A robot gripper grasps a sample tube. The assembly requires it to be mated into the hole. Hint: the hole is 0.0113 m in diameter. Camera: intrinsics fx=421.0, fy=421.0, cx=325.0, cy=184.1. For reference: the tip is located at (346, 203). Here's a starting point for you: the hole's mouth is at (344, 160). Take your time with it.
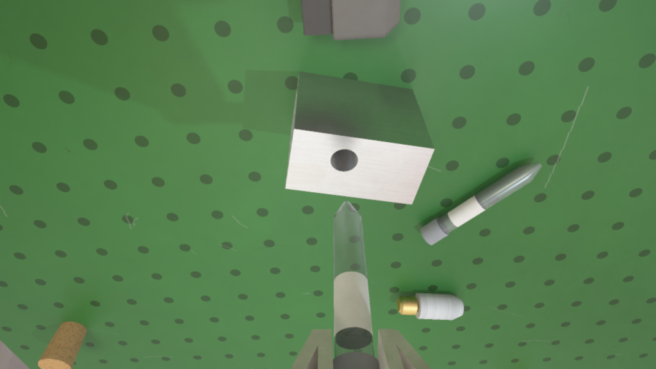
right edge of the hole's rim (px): (358, 159)
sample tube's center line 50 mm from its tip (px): (352, 315)
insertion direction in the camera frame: [-0.01, -0.64, 0.77]
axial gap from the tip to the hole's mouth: 19.0 mm
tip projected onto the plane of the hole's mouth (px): (344, 173)
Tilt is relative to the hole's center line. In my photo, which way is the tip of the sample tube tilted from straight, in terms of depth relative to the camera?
Away from the camera
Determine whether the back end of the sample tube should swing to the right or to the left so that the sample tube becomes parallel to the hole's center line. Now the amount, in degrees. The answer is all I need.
right, 1 degree
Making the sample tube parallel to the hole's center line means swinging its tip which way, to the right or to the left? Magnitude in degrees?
left, 1 degree
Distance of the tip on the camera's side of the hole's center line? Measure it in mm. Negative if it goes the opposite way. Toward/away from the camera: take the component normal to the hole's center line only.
-6.4
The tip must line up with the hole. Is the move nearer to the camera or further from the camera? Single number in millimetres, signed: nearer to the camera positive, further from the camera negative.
6.4
